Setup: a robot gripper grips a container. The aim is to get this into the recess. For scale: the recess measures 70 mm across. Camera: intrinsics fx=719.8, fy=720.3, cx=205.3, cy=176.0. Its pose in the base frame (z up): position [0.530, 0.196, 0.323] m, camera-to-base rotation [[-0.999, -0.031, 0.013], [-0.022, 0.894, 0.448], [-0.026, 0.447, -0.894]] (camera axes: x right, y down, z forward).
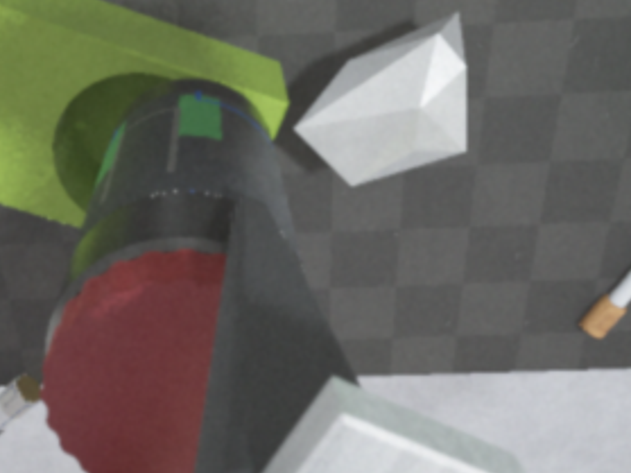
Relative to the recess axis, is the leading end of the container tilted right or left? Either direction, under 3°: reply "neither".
neither

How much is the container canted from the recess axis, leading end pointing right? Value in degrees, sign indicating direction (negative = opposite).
-1

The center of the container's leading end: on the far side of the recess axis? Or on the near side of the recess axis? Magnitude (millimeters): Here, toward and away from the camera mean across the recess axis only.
8.7 mm to the near side

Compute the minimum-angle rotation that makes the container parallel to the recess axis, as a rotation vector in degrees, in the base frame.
[-3, 1, 0]

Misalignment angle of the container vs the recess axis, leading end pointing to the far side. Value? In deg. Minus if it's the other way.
+3

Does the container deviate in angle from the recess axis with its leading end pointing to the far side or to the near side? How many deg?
3° to the far side

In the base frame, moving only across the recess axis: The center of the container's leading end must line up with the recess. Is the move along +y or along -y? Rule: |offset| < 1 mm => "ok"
+y

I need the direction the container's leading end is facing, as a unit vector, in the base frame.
[0.02, 0.05, -1.00]
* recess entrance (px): (141, 157)
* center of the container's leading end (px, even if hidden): (192, 155)
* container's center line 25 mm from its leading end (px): (191, 182)
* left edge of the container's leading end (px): (117, 142)
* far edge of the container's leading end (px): (179, 221)
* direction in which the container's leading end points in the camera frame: [0.00, -0.40, 0.91]
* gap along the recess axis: 7.9 mm
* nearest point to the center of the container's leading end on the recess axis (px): (138, 166)
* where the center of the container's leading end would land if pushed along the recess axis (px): (193, 146)
